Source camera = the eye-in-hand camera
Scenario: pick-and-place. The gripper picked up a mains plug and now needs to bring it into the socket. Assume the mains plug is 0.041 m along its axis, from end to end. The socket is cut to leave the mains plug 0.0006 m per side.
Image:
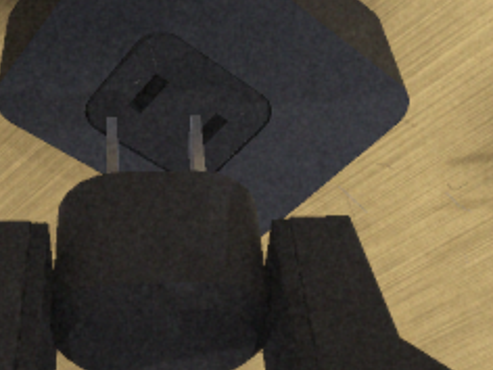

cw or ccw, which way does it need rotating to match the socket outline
cw

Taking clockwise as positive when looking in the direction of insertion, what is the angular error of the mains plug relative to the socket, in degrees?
-37°

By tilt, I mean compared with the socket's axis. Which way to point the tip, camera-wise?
Away from the camera.

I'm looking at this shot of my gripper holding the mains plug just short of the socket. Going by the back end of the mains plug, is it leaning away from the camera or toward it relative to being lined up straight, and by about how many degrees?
Away from the camera, 2°

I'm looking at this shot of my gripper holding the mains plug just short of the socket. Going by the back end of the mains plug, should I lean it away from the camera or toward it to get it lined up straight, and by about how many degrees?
Toward the camera, 2°

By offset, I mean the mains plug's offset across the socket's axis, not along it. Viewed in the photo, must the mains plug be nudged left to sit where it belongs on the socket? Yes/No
No

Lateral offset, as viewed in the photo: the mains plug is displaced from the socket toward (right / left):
Left

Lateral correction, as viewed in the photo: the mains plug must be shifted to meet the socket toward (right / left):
Right

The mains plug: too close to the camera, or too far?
Too close

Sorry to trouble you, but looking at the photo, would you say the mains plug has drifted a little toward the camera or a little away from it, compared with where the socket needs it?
toward

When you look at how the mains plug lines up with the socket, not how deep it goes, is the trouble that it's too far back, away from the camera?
No
